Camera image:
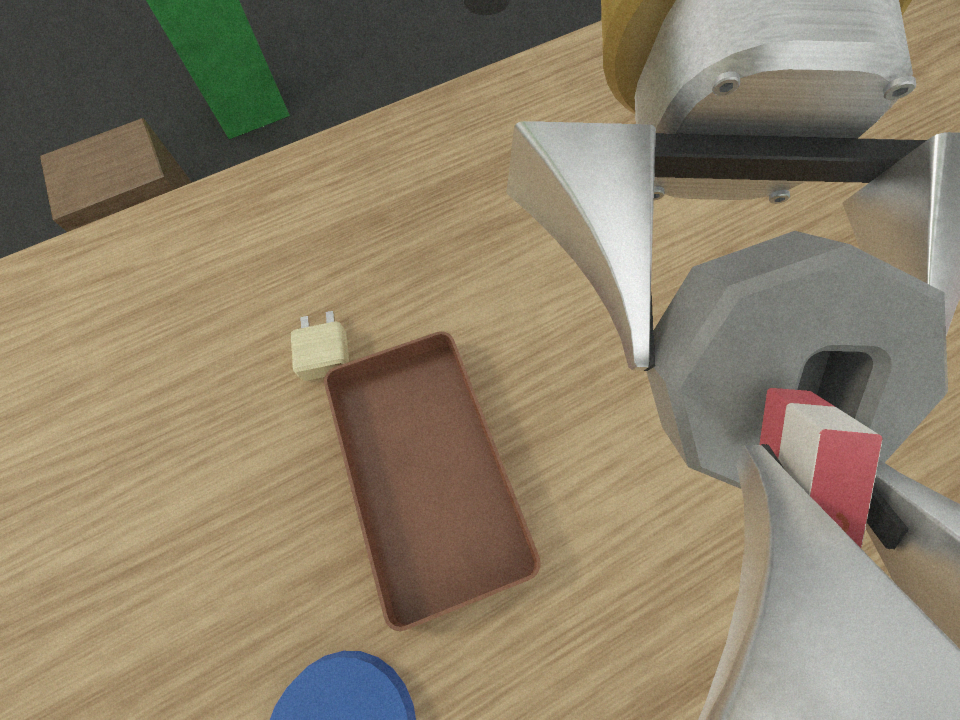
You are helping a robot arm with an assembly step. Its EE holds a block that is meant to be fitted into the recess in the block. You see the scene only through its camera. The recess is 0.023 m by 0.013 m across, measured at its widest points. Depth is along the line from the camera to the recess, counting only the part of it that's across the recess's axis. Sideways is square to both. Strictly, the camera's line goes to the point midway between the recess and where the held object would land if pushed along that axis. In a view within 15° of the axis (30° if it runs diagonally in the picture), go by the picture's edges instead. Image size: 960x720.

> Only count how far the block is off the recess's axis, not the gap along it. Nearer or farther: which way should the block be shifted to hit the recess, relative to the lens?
Farther
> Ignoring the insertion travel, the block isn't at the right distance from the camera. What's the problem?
It's too close to the camera.
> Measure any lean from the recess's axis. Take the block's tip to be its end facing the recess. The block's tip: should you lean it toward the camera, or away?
toward
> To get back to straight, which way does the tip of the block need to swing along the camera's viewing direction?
Toward the camera
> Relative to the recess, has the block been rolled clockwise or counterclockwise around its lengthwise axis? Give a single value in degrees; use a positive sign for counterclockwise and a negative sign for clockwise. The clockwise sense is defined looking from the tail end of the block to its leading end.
1.4
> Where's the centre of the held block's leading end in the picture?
(783, 434)
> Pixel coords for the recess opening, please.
(832, 409)
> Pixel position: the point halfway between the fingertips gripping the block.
(795, 453)
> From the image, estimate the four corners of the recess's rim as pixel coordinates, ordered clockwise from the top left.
(815, 354), (885, 356), (847, 461), (783, 459)
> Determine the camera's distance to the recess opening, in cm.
12.0 cm
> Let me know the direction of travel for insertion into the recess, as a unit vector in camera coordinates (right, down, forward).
[0.02, -0.38, 0.93]
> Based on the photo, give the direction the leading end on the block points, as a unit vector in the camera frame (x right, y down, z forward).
[0.26, -0.18, 0.95]
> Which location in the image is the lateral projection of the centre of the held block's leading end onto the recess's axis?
(847, 421)
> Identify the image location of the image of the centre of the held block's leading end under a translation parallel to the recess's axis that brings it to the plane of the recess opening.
(770, 422)
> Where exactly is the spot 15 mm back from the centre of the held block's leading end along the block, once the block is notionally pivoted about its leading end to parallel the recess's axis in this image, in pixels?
(834, 482)
